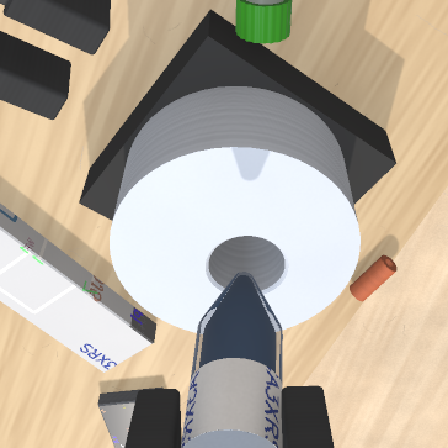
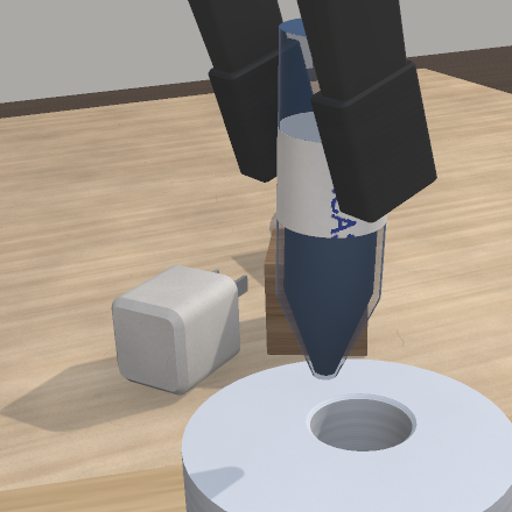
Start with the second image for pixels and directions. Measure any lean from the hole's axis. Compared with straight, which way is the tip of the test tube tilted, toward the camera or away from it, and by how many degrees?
Away from the camera, 2°
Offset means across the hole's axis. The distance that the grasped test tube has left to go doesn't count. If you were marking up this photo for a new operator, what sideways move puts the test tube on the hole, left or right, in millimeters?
Right, 7.7 mm
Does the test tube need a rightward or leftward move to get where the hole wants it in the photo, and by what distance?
Rightward, 7.7 mm
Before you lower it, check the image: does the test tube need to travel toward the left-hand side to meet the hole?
No
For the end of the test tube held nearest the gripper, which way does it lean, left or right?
right
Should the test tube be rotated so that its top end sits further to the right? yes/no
no
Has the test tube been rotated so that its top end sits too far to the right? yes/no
yes
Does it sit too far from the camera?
No.
